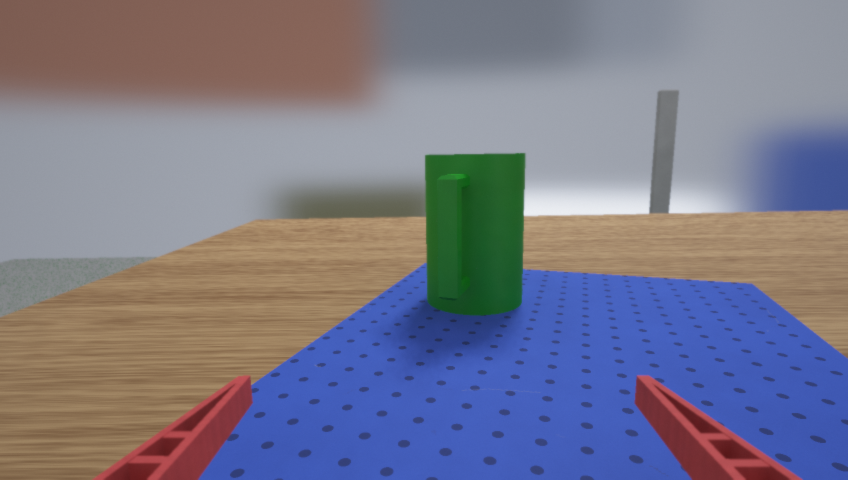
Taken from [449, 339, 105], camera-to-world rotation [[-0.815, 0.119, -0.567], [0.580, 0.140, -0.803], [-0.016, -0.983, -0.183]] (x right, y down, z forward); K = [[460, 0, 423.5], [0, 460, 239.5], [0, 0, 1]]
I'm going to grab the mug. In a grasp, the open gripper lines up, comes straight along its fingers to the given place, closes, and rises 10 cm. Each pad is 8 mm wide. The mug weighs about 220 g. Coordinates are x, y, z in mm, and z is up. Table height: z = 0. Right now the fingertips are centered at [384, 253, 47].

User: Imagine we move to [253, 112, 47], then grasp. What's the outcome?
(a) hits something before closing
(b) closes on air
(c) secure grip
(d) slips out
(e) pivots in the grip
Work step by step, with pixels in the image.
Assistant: Open fingertips: [394, 244] and [541, 243]
Their height above the table: 47 mm
Way in: clear.
The fingers overlap it by 34 mm from their tips.
Width at the pads: 11 mm
Once gripped, the pads press on it head-on.
Weight: about 220 g
Center of mass: [471, 238]
The pads can hold that.
Answer: c

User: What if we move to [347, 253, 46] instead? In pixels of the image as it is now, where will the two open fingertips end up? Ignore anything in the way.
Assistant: [377, 354] and [704, 353]

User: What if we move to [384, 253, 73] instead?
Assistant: [242, 292] and [642, 289]

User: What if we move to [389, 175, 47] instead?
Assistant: [181, 312] and [433, 311]

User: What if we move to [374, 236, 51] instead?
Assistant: [267, 343] and [598, 342]
